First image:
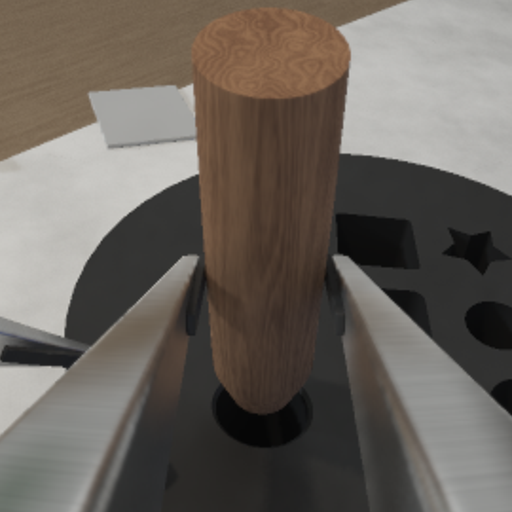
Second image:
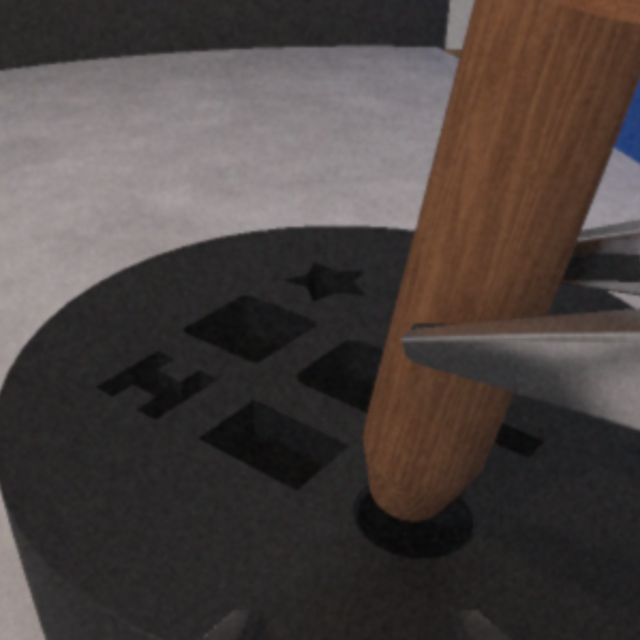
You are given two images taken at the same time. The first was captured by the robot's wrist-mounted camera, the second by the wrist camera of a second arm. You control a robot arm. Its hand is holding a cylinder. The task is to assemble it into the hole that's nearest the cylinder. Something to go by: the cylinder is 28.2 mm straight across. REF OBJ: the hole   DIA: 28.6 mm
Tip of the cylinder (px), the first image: (262, 386)
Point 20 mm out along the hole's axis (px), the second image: (425, 449)
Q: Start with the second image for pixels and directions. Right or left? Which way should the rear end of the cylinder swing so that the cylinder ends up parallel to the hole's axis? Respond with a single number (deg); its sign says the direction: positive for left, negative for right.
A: +8
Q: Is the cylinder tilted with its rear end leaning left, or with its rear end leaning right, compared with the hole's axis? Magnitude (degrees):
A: 8° right
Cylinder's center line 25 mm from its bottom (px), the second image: (433, 417)
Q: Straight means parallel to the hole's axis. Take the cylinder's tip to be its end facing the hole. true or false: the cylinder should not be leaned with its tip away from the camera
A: true
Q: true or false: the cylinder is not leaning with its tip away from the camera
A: false
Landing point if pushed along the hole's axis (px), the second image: (406, 511)
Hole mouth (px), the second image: (416, 513)
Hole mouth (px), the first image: (262, 407)
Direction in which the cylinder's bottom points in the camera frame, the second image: [-0.17, 0.66, 0.74]
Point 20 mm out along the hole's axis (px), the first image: (270, 365)
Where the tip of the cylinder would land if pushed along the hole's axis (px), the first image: (259, 401)
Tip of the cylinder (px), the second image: (408, 488)
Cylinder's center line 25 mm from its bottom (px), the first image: (263, 343)
